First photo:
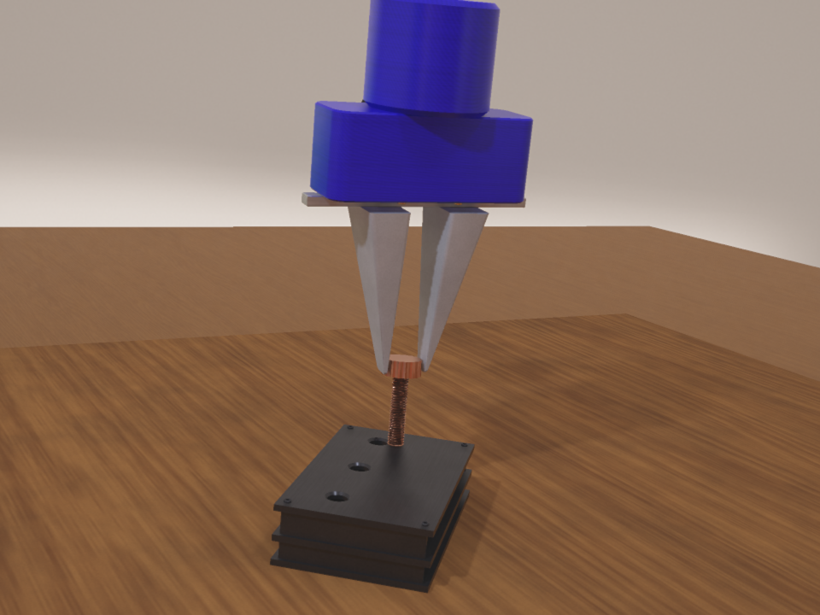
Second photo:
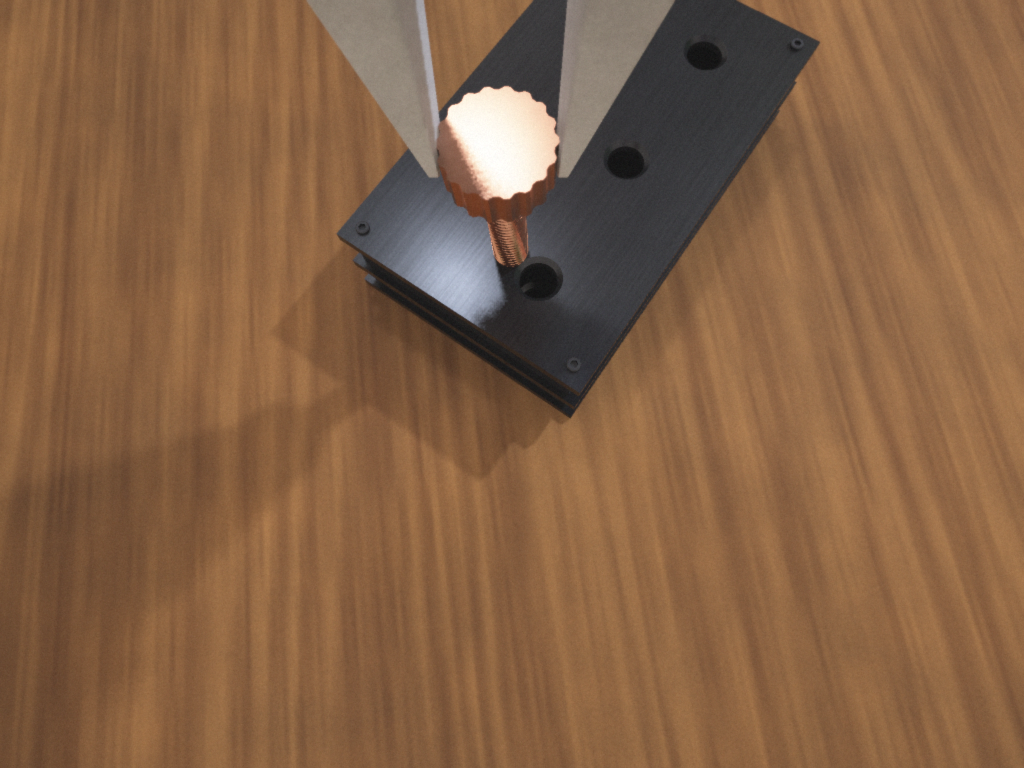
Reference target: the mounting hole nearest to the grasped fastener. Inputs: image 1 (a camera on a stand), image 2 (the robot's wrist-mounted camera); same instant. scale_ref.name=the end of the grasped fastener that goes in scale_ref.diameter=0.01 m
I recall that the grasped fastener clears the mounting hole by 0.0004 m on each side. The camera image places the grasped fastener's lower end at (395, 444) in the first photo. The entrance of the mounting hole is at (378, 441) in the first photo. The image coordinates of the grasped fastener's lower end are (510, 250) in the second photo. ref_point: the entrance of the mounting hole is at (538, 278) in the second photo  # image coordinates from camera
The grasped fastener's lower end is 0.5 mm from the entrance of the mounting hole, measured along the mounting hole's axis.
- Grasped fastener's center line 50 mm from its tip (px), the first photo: (401, 362)
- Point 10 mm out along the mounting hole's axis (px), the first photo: (379, 425)
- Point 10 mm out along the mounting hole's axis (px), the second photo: (539, 261)
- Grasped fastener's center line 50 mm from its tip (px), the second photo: (497, 149)
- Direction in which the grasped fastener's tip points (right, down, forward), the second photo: [0.05, 0.18, 0.98]
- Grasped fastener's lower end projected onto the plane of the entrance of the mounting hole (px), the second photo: (511, 251)
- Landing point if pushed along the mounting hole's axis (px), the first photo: (395, 445)

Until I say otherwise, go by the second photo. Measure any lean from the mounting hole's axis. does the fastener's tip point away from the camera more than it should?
yes

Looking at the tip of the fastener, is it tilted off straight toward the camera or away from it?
Away

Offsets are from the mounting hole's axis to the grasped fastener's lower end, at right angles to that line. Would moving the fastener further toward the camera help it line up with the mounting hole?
Yes
